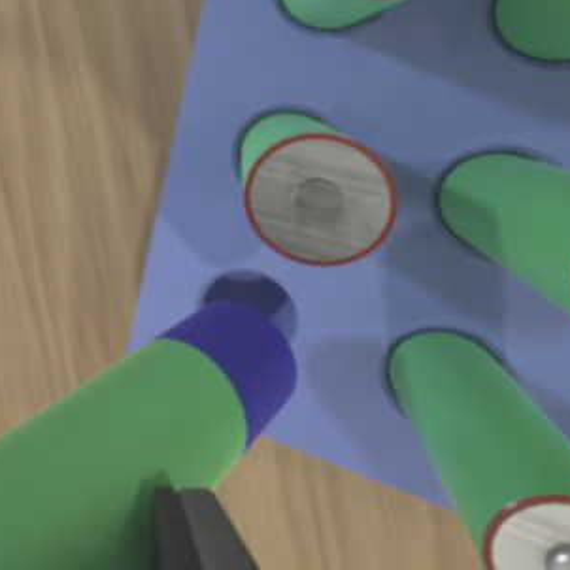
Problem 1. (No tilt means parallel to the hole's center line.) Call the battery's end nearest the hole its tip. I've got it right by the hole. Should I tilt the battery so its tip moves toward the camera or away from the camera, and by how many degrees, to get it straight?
Tip toward the camera, 2°

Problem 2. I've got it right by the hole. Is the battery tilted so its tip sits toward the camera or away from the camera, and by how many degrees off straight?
Tip away from the camera, 2°

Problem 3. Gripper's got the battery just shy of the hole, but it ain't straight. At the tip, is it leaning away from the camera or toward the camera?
Away

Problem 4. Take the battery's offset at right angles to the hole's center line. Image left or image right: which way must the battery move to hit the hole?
Image right

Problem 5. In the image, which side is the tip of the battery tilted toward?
Right

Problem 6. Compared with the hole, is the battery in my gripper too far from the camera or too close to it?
It's too close to the camera.
